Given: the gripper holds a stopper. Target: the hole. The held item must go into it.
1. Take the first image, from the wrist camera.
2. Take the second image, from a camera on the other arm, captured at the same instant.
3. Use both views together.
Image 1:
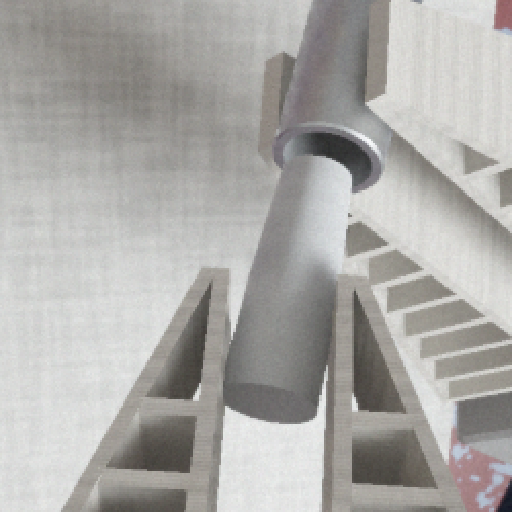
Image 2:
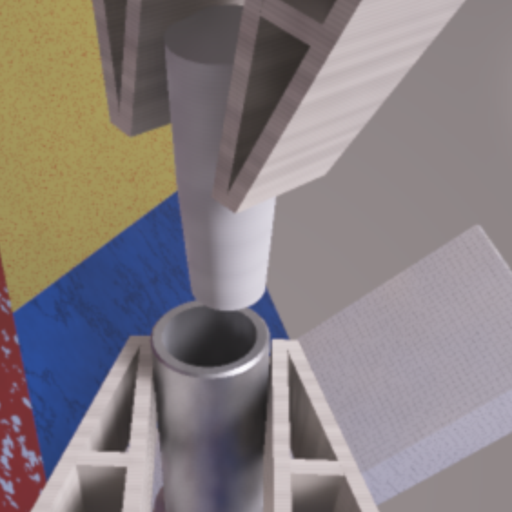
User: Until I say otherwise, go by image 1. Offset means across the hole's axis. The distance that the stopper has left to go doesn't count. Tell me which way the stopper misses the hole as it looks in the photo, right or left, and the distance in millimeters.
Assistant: Left, 1.0 millimeters
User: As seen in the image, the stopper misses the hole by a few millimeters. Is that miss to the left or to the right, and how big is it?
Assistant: To the left, 1.0 mm
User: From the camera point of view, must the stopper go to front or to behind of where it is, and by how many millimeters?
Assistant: To behind, 4.4 mm
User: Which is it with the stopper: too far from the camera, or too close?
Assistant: Too close to the camera, 4.4 mm.
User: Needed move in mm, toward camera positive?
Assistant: -4.4 mm
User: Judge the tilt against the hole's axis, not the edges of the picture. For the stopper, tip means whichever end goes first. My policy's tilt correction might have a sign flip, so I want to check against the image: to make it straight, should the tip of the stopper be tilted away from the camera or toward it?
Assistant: The tip should be tilted away from the camera.
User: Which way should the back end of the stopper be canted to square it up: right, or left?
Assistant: It should be canted left.
